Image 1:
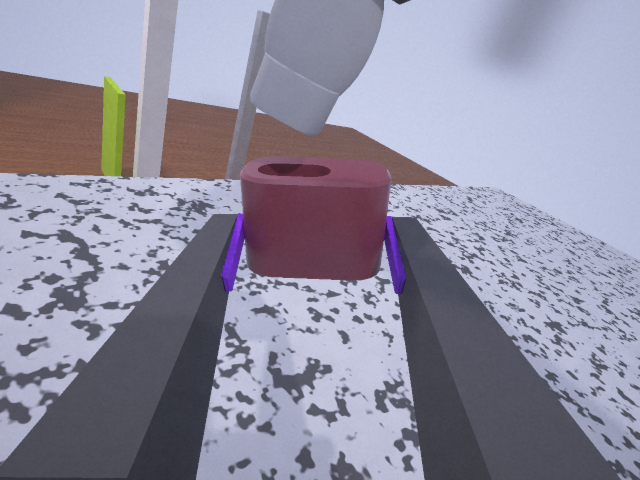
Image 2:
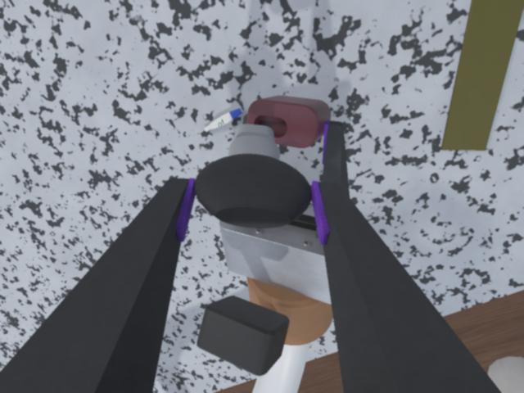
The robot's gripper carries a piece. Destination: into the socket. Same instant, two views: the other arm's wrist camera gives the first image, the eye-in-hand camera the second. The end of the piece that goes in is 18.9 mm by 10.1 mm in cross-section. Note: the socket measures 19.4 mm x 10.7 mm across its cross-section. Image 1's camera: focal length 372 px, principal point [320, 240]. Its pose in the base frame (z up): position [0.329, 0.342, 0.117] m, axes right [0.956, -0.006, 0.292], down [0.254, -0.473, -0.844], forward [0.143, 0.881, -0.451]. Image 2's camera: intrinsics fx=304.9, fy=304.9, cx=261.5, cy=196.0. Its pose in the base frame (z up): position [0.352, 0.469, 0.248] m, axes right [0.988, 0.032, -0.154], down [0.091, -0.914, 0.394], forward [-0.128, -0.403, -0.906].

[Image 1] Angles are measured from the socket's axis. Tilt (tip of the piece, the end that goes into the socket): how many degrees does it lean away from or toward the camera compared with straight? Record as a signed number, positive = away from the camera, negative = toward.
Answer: 12°

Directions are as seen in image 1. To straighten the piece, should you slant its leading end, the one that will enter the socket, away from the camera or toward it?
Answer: toward

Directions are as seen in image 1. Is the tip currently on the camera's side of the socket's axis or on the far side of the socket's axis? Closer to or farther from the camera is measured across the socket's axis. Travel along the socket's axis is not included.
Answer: camera's side

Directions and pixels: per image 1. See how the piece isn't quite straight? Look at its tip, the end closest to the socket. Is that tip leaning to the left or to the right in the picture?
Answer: Left

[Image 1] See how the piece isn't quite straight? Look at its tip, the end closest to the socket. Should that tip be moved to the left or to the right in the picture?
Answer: Right

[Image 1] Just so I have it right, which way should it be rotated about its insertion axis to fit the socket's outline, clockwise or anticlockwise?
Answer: Anticlockwise

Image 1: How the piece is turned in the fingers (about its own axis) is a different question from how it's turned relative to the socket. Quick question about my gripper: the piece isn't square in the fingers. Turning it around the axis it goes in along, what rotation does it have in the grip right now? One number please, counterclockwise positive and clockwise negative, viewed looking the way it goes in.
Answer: -4°
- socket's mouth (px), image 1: [294, 169]
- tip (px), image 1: [285, 115]
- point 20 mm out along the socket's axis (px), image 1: [294, 88]
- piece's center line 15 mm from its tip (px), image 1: [311, 55]
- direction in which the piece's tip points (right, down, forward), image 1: [-0.44, 0.70, 0.56]
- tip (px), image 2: [255, 134]
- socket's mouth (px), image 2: [270, 126]
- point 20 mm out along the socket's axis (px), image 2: [253, 133]
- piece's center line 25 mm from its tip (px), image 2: [254, 155]
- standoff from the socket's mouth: 14.1 mm
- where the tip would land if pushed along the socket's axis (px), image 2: [266, 129]
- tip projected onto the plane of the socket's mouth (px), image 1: [285, 171]

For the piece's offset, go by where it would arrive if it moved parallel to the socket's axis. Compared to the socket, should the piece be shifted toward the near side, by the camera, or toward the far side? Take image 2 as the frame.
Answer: Toward the near side, 2.7 mm.

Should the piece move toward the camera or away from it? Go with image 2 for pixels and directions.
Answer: toward
